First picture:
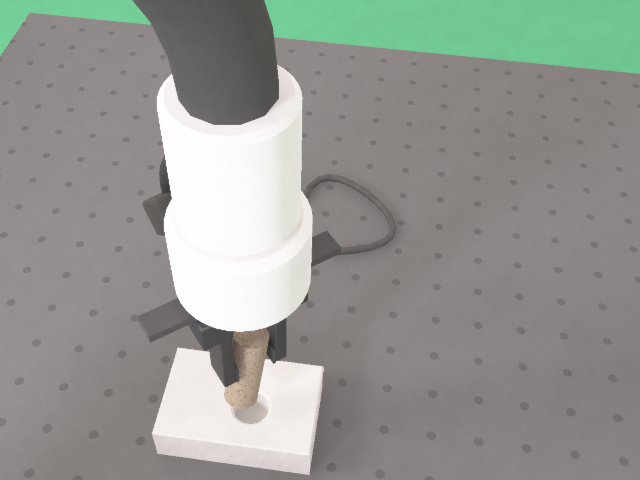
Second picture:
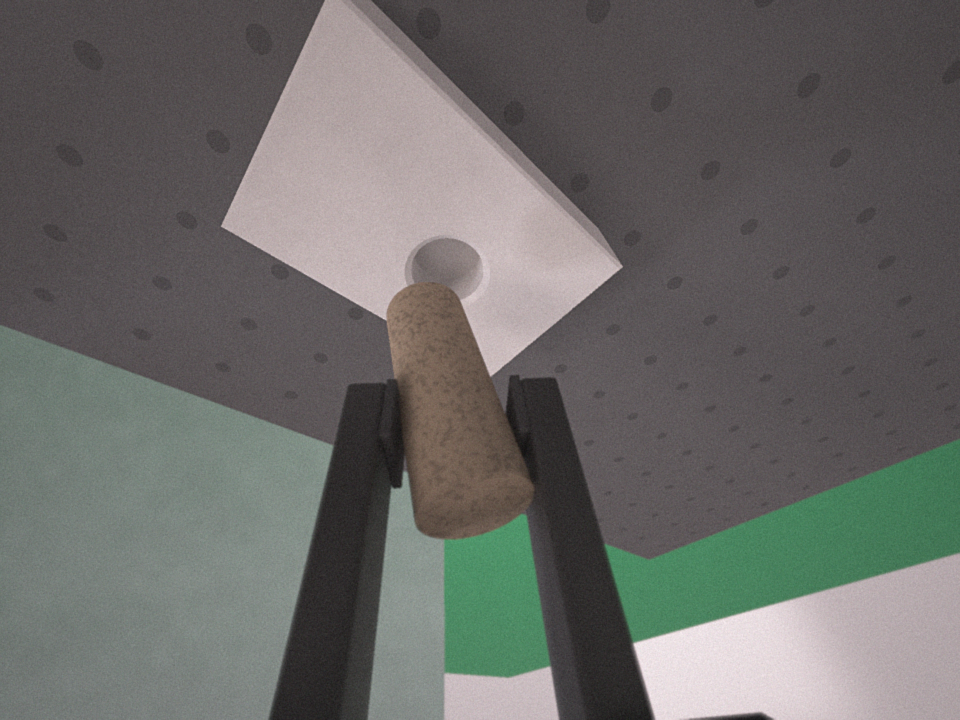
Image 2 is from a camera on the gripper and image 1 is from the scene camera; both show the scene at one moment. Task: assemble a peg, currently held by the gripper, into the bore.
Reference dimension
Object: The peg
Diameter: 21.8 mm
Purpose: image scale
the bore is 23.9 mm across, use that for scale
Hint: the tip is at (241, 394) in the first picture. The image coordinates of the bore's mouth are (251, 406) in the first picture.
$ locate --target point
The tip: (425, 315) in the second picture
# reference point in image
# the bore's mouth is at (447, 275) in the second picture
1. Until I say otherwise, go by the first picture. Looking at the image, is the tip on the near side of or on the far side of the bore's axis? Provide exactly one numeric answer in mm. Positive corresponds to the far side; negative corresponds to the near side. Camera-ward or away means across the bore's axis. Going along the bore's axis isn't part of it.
-2.8
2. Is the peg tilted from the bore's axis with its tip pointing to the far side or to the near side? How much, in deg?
5.6° to the near side
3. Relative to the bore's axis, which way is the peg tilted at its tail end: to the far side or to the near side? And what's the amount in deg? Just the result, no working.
5.6° to the far side
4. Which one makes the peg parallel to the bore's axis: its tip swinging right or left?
right
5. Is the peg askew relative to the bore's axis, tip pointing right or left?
left
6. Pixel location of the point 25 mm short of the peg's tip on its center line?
(245, 371)
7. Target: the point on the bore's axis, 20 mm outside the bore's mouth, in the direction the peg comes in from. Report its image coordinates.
(249, 391)
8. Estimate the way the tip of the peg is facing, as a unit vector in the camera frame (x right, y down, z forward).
[-0.17, 0.73, 0.66]
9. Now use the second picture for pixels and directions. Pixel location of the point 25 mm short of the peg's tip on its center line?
(440, 374)
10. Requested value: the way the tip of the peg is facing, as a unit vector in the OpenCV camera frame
[-0.25, -0.65, 0.72]
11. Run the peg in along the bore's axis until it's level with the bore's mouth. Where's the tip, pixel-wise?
(427, 275)
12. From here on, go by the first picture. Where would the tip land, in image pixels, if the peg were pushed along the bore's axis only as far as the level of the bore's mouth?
(242, 411)
